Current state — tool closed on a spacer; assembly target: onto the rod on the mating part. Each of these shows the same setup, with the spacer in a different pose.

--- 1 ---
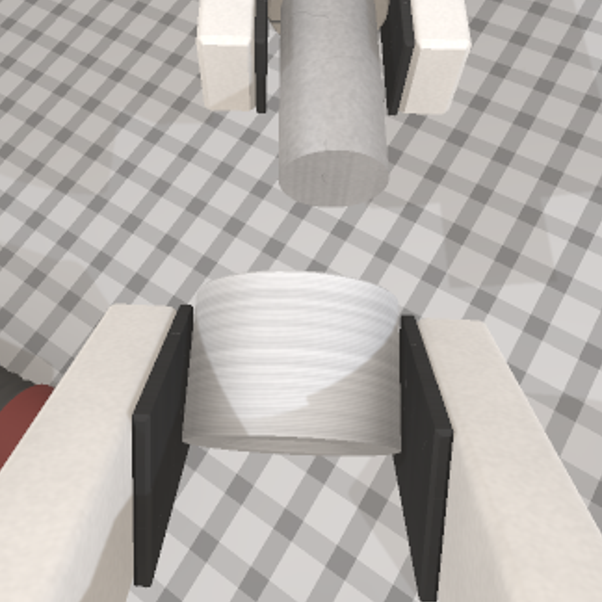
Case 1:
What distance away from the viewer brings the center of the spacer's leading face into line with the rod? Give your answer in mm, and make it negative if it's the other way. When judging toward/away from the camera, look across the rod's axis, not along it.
4.9

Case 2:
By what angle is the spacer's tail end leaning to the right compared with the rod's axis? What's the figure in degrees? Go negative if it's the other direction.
-3

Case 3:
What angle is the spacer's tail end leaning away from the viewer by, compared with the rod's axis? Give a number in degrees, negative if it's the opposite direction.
6
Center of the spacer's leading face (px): (297, 300)
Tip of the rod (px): (333, 180)
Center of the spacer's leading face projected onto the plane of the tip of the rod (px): (296, 166)
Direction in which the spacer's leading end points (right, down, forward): [0.05, -0.91, 0.42]

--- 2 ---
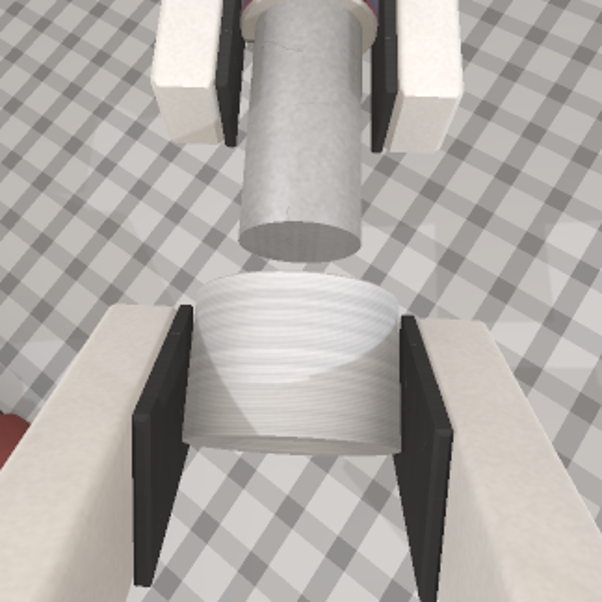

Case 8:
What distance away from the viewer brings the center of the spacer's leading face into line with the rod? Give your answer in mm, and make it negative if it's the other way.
0.0

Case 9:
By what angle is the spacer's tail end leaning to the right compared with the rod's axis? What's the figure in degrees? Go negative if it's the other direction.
0

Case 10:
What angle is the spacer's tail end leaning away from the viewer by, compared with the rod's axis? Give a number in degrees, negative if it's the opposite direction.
0
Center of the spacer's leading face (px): (297, 300)
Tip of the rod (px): (299, 243)
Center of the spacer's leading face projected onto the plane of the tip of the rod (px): (299, 243)
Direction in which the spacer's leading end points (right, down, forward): [0.05, -0.91, 0.42]

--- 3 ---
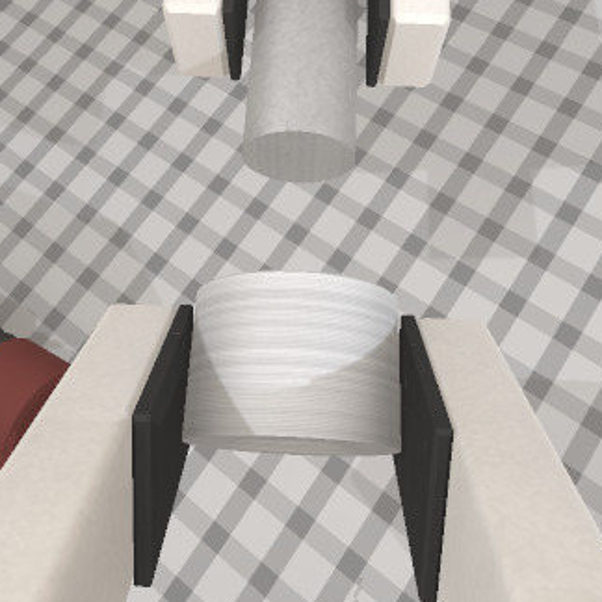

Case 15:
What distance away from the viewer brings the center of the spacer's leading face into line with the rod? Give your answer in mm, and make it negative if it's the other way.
2.6

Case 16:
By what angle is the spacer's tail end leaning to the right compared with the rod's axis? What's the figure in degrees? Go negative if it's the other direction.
1

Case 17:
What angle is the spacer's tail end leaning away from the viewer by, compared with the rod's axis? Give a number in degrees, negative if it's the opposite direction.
1
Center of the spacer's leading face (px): (297, 300)
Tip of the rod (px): (298, 158)
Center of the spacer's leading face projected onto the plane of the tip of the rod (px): (304, 152)
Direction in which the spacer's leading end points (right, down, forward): [0.05, -0.91, 0.42]

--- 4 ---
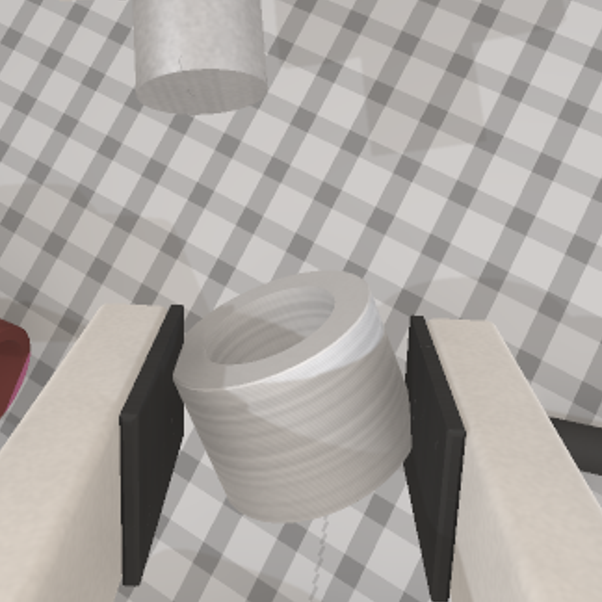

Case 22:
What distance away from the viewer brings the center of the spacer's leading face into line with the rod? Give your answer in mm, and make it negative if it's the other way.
-2.8

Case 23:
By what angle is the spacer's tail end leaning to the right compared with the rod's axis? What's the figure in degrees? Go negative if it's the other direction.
18

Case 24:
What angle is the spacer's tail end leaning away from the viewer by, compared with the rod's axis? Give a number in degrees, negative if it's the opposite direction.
26
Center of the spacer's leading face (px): (268, 322)
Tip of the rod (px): (202, 93)
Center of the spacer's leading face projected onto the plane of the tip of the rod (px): (251, 97)
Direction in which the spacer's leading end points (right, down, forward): [-0.35, -0.91, -0.24]
